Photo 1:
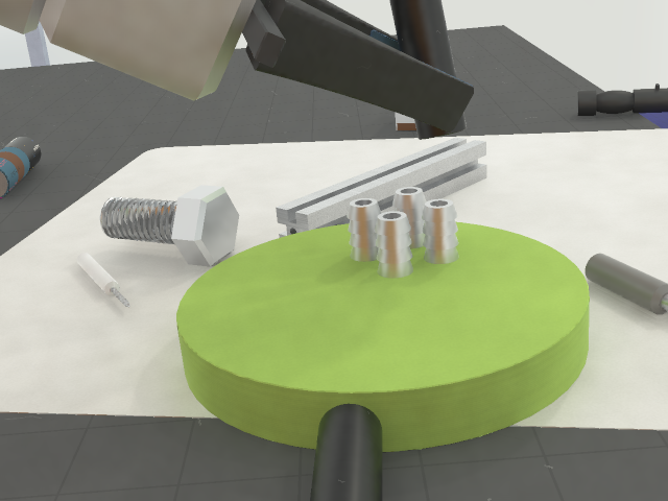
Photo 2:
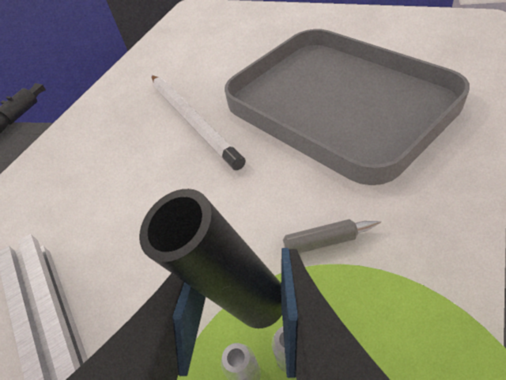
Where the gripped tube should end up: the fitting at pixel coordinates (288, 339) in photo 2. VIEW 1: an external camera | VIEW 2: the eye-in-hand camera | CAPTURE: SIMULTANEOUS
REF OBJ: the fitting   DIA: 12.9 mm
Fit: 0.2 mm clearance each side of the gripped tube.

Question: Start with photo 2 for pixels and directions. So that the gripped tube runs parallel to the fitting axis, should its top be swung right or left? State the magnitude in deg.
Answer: right, 14°

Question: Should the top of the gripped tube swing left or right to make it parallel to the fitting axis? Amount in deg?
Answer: right, 14°

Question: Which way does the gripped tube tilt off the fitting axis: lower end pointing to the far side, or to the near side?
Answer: far side

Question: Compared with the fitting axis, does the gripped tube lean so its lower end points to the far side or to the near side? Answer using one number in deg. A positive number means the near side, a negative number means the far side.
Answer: -3

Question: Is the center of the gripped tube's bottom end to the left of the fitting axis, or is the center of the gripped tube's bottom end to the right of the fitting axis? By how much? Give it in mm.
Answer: left, 6 mm

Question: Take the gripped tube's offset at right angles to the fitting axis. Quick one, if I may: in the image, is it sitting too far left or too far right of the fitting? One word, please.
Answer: left

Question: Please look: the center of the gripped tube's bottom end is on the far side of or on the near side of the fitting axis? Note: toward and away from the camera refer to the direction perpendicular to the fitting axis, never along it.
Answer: far side

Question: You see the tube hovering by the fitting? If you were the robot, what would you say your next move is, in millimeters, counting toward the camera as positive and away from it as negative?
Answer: +6 mm
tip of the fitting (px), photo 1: (438, 203)
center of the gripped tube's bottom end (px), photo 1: (442, 134)
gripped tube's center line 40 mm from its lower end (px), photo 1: (419, 21)
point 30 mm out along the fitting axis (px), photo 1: (435, 121)
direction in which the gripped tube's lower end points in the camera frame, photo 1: [0.22, 0.96, 0.16]
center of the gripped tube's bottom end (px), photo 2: (261, 301)
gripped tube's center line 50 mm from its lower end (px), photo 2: (184, 232)
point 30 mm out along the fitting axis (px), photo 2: (281, 305)
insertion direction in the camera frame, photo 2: [0.15, 0.63, 0.76]
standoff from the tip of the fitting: 23 mm
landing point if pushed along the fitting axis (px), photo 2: (268, 327)
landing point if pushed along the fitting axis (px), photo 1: (445, 196)

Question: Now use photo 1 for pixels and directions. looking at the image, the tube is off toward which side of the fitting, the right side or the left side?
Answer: the right side

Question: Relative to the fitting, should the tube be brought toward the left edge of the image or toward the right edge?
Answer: It should be brought toward the left edge.

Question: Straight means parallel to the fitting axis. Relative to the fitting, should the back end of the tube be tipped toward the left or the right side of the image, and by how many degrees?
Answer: Toward the right side, 9 degrees

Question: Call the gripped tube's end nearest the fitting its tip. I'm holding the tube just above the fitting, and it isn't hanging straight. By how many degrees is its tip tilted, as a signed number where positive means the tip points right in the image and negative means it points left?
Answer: 9°
